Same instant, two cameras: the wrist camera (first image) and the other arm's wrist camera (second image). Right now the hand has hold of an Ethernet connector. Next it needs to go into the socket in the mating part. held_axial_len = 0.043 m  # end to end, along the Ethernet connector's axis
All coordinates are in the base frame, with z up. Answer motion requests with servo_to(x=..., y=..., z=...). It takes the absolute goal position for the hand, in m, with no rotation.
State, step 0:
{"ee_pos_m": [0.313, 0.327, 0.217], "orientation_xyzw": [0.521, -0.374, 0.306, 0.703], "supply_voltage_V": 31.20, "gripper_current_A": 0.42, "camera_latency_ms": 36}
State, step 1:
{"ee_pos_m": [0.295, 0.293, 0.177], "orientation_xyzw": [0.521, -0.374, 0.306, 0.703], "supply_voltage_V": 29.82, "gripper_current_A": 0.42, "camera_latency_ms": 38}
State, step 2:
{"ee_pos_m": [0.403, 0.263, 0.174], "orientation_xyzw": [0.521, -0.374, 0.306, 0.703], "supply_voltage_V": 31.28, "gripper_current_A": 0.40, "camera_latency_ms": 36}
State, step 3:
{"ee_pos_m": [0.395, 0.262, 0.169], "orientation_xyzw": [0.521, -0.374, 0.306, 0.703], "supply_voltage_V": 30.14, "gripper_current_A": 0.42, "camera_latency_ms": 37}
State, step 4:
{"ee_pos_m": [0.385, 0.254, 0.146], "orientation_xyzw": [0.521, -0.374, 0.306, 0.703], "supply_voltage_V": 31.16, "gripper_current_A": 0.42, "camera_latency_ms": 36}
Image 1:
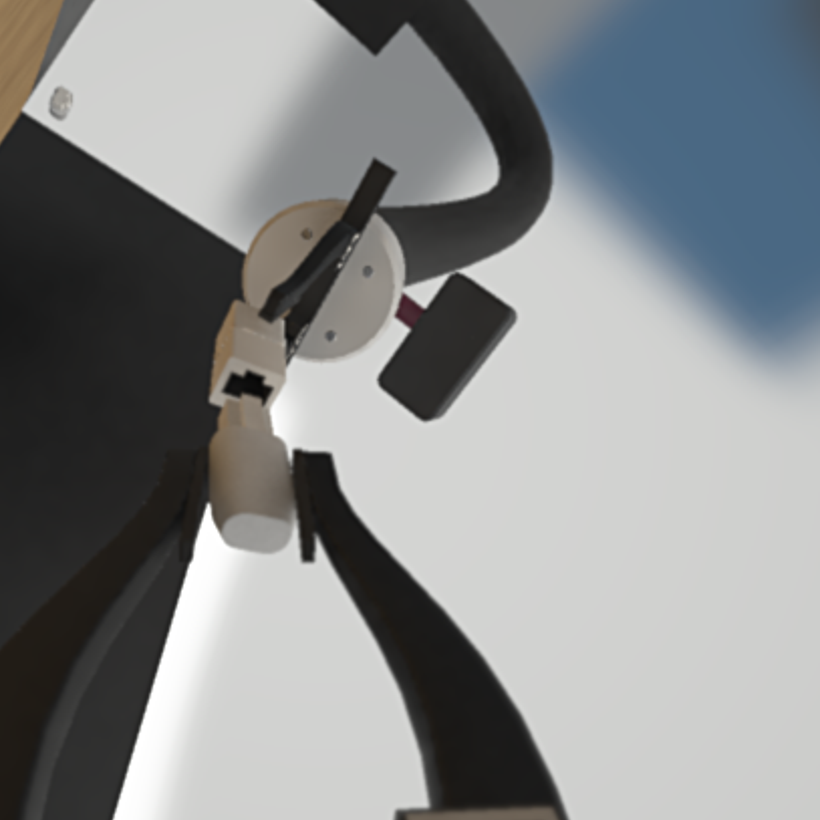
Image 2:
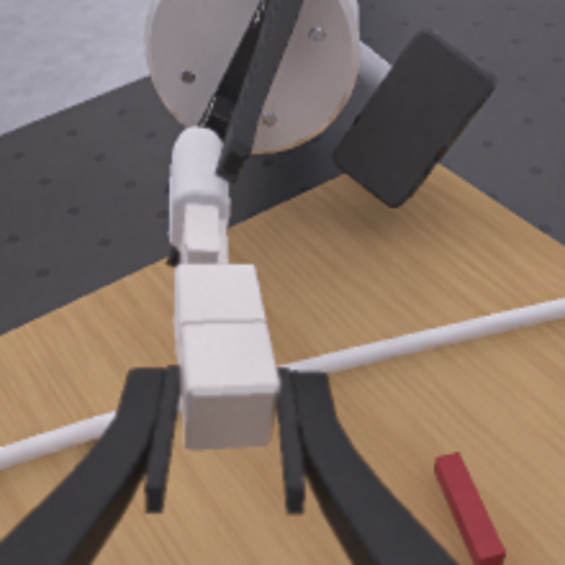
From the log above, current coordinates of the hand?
[0.385, 0.254, 0.146]
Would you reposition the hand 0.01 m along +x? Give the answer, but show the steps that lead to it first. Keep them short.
Now at [0.385, 0.254, 0.146]
Move by [0.010, 0.000, 0.000]
x: 0.385 + 0.010 = 0.395
y: 0.254 + 0.000 = 0.254
z: 0.146 + 0.000 = 0.146
Final answer: servo_to(x=0.395, y=0.254, z=0.146)
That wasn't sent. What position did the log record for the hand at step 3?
[0.395, 0.262, 0.169]
